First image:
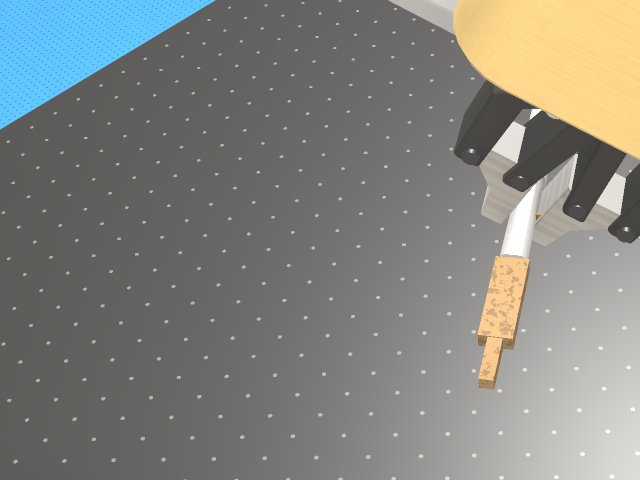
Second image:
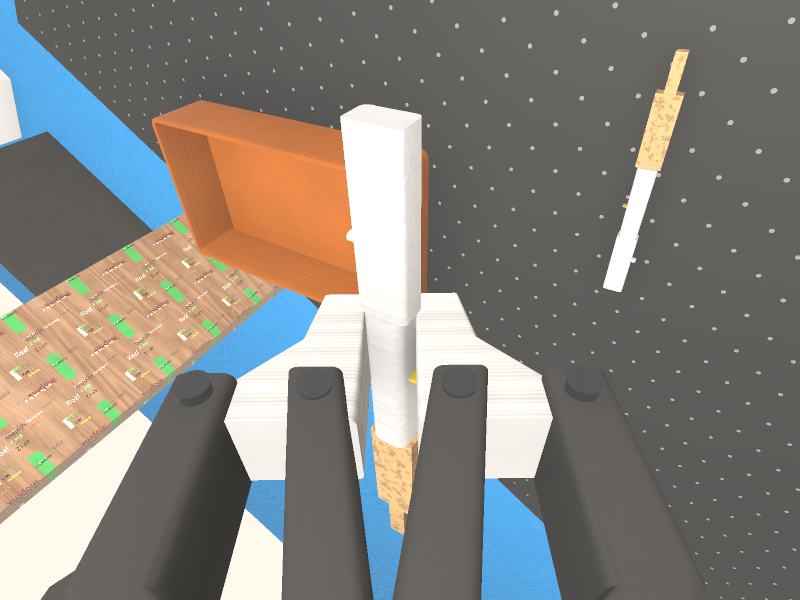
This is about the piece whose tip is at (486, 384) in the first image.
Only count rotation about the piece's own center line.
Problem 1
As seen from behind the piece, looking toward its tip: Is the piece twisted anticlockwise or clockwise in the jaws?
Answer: clockwise
